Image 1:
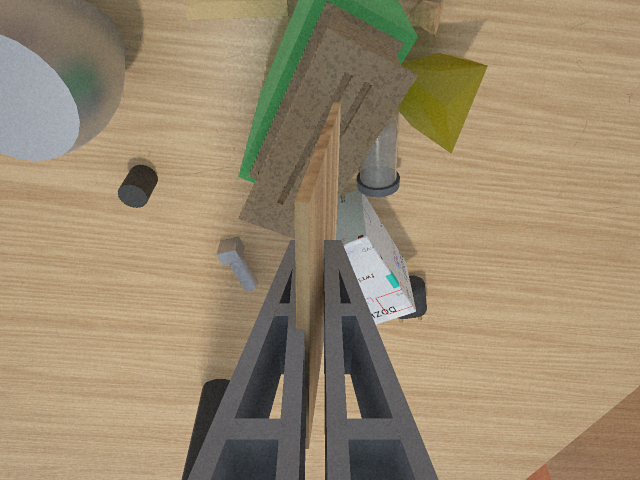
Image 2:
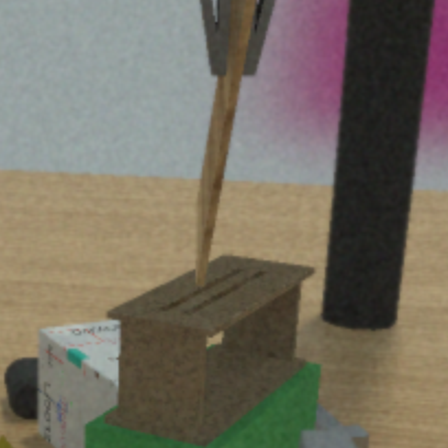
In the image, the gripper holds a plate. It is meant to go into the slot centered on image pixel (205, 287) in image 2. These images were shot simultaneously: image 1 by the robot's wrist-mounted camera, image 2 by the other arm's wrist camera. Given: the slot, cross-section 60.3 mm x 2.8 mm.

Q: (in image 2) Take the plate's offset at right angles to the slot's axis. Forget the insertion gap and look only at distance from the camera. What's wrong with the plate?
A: Too far from the camera.
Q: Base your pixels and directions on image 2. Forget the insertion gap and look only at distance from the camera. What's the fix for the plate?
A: Move it toward the camera.
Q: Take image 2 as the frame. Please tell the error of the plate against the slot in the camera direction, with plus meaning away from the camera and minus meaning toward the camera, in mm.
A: +5 mm
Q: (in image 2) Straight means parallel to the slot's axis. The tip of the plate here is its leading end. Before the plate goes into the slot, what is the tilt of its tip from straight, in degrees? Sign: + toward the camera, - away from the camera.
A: -14°
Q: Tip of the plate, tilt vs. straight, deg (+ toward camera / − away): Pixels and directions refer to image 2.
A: -14°
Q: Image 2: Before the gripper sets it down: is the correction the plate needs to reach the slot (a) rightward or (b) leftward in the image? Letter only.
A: a
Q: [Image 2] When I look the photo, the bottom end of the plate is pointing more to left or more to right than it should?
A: left
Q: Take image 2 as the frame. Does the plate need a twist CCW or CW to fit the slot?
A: It needs a 26° twist CW.
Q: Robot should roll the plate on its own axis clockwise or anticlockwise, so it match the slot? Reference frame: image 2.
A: clockwise
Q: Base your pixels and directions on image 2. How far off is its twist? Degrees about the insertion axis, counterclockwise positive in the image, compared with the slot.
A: +26
